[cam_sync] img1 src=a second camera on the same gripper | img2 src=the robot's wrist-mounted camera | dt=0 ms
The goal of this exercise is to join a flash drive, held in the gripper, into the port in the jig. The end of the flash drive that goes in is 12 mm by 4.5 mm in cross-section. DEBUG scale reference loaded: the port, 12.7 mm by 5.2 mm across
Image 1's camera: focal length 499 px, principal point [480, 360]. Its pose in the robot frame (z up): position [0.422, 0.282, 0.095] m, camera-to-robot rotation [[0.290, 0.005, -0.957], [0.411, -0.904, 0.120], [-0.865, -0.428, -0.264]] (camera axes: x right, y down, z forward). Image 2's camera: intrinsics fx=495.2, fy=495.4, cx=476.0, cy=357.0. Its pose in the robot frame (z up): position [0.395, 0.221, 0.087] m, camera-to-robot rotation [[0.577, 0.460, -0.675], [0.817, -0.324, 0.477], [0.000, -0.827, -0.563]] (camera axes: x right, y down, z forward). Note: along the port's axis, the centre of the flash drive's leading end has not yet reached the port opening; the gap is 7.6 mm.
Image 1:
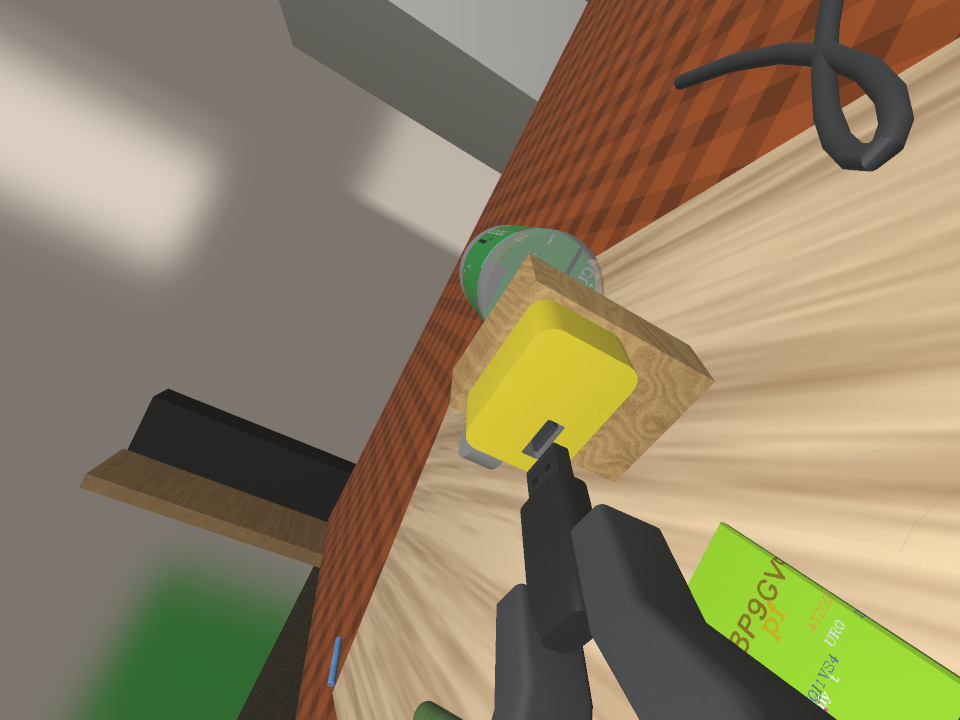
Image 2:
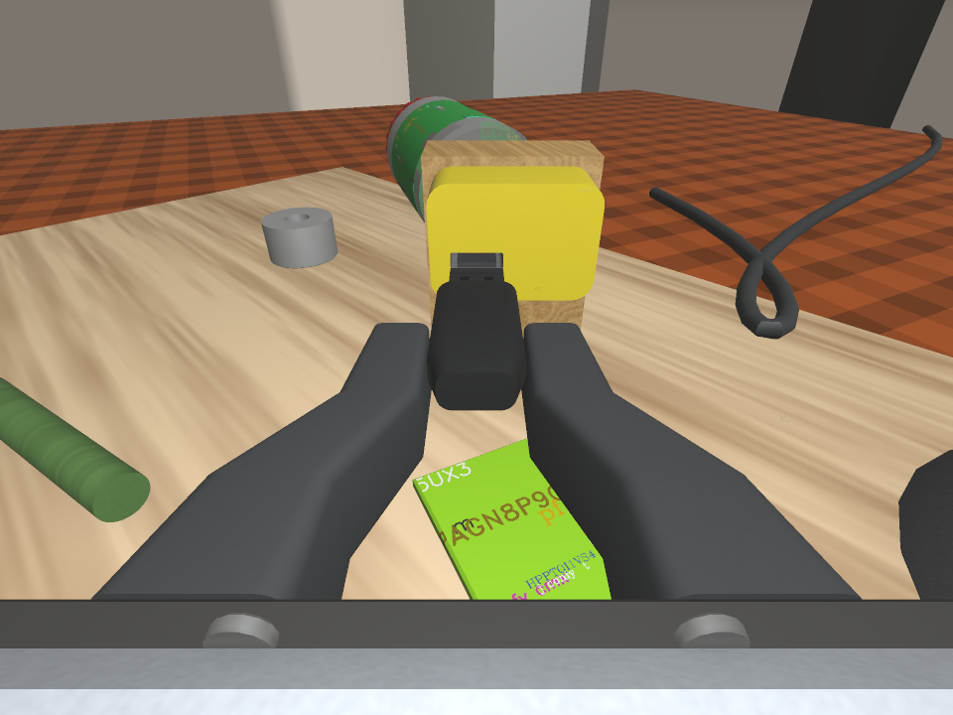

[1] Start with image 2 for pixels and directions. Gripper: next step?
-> It's lined up and straight, so guide it straight in.
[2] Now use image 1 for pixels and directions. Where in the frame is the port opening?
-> [542, 440]
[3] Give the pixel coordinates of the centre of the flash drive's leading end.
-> [546, 460]
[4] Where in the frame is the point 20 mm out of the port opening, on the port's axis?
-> [552, 499]
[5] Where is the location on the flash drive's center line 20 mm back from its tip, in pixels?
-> [557, 527]
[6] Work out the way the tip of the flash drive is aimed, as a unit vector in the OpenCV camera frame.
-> [0.00, -0.53, 0.85]
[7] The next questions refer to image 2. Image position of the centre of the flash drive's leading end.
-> [476, 276]
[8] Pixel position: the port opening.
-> [476, 262]
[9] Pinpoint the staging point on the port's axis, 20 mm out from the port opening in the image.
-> [476, 301]
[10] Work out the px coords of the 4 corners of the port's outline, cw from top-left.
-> [449, 252], [503, 252], [502, 272], [450, 272]
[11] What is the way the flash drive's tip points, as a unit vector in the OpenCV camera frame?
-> [0.00, -0.56, 0.83]
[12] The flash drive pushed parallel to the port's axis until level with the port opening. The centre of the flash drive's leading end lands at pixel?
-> [476, 263]
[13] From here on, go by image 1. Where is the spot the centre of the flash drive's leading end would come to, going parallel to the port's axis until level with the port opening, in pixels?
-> [543, 440]
